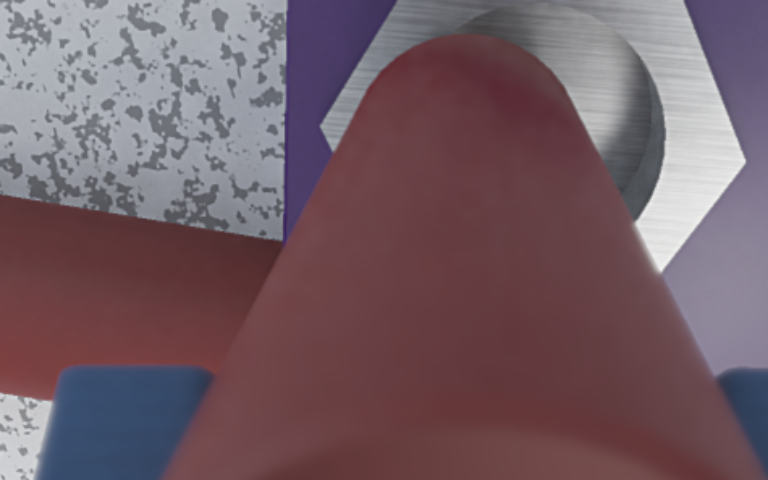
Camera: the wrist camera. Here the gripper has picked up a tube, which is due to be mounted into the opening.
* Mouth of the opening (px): [532, 144]
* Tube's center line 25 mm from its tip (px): [466, 197]
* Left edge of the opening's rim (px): [400, 143]
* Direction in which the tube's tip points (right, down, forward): [0.00, -0.42, 0.91]
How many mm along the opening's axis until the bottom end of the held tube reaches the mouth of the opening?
Hard to tell when looking along the axis: about 6 to 25 mm. A side view would settle it.
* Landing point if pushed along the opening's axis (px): [468, 147]
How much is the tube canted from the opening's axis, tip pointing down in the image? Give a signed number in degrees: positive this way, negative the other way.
0.1
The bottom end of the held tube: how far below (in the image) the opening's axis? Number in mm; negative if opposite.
0
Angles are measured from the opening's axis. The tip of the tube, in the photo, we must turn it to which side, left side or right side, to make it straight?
right
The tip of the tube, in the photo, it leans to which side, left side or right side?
left
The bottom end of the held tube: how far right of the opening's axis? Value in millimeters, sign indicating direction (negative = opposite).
-9
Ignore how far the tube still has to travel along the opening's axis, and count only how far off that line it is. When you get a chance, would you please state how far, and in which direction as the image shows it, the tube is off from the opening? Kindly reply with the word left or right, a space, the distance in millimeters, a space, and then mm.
left 9 mm
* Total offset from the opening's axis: 9 mm
